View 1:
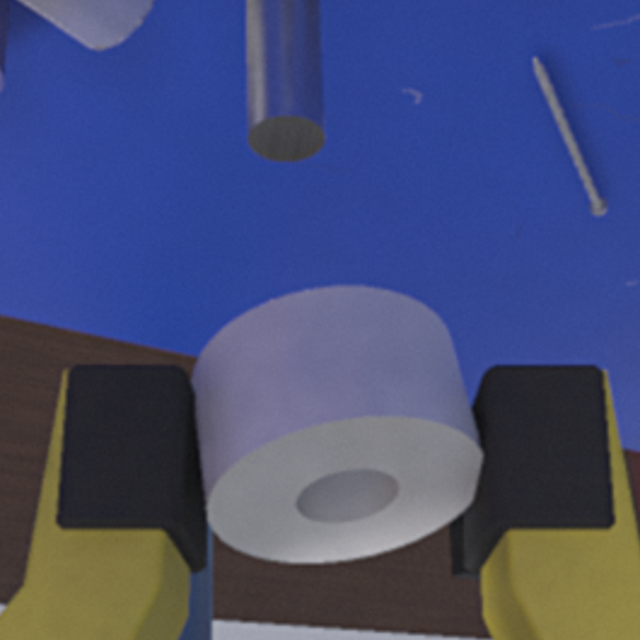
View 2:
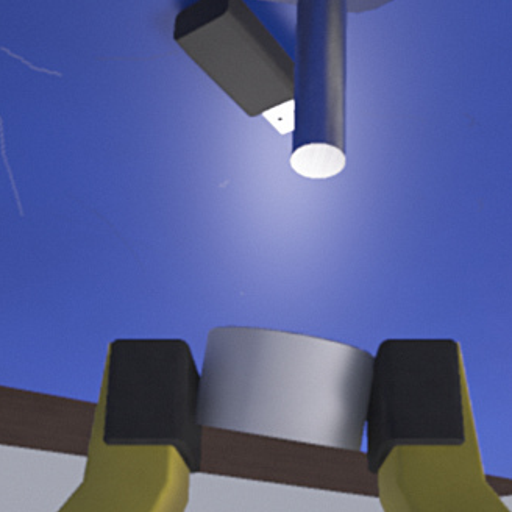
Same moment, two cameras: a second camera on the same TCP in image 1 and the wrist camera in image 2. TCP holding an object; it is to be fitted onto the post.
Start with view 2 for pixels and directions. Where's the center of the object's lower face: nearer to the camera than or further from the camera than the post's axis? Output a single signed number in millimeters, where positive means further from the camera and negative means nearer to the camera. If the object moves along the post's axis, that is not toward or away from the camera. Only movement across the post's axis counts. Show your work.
View 2: leading end at [292, 344], post at [318, 161]
View 1: leading end at [323, 372], post at [286, 139]
Let g be the gap along the axis, d the offset away from view 2's camera, and s the offset to the right in view 2
s ≈ -3.1 mm
In view 2 it looks 25.4 mm out along the axis: 0.81 g + 0.58 d + 0.01 s = 25.4
In view 1 it looks 21.1 mm out along the axis: 0.82 g - 0.58 d + 0.03 s = 21.1
Solving: g = 28.6 mm, d = 3.9 mm
Final answer: 3.9

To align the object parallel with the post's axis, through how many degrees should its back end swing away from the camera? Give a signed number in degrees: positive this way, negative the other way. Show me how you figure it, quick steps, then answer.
If it were straight, the object would be seen about 69° from end-on
It's seen about 82° from end-on
Its back end leans 82 - 69 = 13° further from the camera, so its leading end points nearer to the camera
Final answer: -13
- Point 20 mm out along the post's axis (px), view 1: [290, 310]
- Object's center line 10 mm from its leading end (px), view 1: [340, 461]
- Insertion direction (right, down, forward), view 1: [-0.03, -0.95, 0.30]
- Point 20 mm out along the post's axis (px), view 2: [315, 280]
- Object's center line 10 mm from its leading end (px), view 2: [281, 411]
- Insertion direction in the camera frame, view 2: [0.03, -0.96, 0.27]
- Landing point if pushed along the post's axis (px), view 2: [297, 175]
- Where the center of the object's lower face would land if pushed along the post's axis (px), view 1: [314, 116]

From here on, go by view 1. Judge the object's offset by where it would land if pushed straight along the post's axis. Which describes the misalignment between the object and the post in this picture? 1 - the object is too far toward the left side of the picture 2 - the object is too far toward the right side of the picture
2
